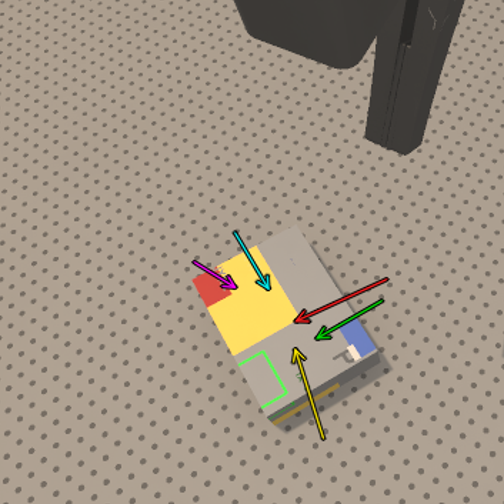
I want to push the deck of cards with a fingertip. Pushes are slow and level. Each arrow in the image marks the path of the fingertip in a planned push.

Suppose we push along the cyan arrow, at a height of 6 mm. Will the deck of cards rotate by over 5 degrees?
No.
